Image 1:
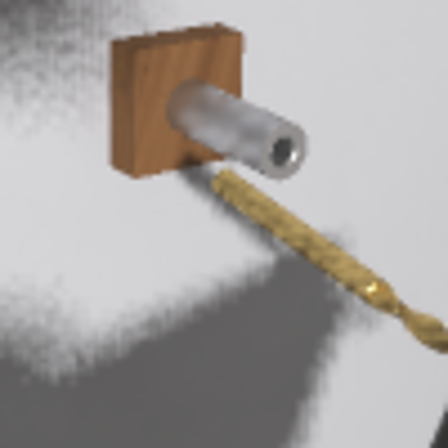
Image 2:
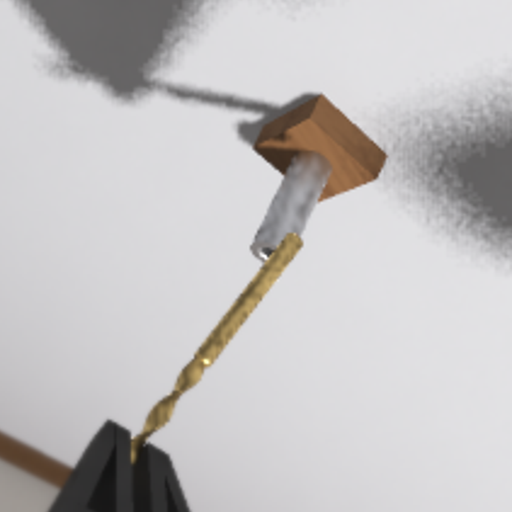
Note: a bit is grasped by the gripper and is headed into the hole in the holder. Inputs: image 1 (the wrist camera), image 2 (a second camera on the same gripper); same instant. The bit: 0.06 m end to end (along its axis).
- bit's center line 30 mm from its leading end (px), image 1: x=396, y=306
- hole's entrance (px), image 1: x=284, y=151
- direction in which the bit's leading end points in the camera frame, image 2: [0.59, -0.77, 0.25]

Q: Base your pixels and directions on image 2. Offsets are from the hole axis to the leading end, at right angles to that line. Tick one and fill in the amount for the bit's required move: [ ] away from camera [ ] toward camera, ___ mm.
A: Away from camera, 9.3 mm
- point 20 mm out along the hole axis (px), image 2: x=222, y=351
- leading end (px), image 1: x=221, y=179
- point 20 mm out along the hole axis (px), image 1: x=393, y=204
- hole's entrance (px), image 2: x=269, y=254
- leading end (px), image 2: x=295, y=238
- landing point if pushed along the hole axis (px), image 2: x=296, y=236
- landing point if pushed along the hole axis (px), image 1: x=219, y=178
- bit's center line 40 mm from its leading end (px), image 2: x=152, y=425

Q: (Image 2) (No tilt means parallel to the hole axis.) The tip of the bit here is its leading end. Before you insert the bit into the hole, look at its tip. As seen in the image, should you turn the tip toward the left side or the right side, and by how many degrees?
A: The left side, 11 degrees
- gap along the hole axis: 0.4 mm

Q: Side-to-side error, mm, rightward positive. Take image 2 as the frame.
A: 2.9 mm

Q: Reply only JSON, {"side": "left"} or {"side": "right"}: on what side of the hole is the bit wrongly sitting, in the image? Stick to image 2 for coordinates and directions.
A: {"side": "right"}

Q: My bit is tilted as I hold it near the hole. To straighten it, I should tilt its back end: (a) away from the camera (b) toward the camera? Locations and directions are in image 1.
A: b

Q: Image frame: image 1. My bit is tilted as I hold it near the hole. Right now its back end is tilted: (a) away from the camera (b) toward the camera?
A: a
